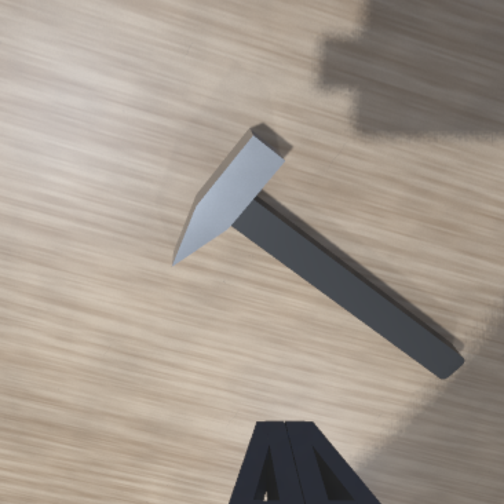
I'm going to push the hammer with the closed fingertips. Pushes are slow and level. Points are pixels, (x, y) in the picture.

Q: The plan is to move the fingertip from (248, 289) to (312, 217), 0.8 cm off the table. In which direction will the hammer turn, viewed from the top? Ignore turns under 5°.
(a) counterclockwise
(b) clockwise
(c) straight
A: a
